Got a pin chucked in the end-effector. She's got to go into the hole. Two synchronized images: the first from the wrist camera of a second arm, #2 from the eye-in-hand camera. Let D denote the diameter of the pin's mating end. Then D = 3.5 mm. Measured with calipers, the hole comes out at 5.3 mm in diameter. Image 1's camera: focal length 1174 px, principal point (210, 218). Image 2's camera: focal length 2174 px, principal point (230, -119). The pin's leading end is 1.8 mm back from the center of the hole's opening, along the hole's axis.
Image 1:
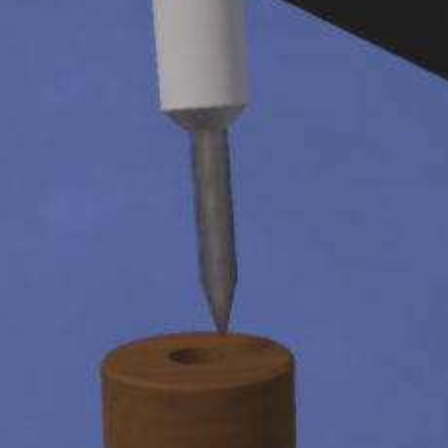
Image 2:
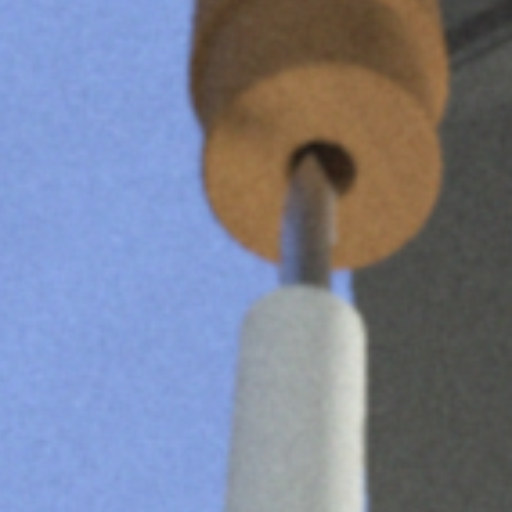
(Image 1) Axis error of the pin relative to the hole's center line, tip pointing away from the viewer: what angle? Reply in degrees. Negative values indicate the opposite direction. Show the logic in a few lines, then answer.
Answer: If it were straight, the pin would be seen about 75° from end-on
It's seen about 79° from end-on
Its tail end leans 79 - 75 = 4° away from the viewer, so its tip points toward the viewer
So: -4
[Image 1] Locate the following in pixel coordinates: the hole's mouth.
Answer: (197, 355)
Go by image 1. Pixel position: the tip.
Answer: (222, 336)
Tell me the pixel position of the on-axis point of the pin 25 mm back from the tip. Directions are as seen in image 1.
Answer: (201, 53)
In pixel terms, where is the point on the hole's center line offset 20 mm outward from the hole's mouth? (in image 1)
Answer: (190, 132)
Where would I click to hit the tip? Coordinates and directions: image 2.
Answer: (310, 156)
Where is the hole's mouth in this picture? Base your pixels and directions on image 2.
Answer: (320, 171)
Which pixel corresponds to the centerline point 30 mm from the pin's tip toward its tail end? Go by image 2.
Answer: (296, 439)
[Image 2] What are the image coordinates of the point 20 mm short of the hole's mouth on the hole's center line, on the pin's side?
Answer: (325, 328)
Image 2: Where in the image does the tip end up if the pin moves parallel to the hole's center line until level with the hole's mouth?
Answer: (310, 144)
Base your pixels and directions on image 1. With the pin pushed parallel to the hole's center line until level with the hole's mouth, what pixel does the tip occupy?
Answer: (223, 355)
